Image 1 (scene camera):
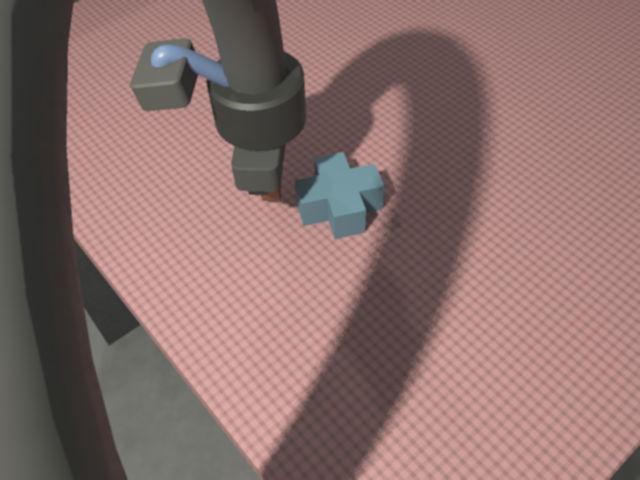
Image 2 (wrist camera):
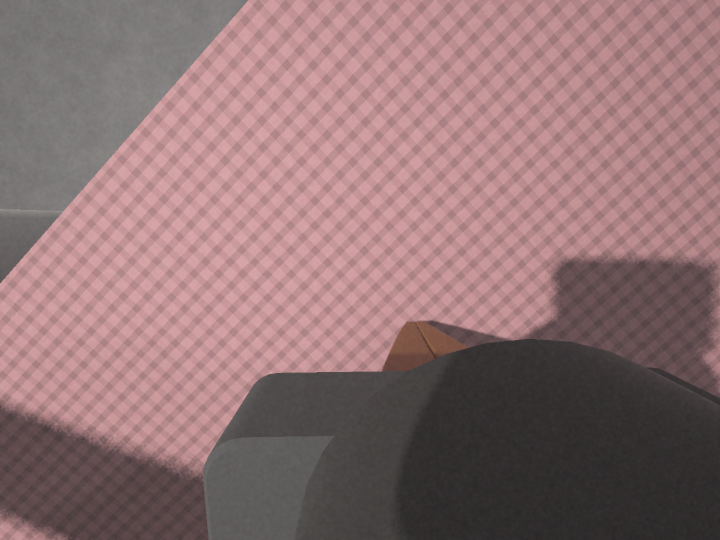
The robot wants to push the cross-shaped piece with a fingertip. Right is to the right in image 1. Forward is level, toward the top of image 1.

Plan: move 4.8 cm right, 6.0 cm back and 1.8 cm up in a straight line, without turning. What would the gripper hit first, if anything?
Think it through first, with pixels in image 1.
Path of the gripper's tip: (272, 198) to (325, 238)
Height above the table: 0.9 cm to 2.7 cm
After 2.7 cm, a finger hits the cross-shaped piece at (298, 189).
Answer: The cross-shaped piece
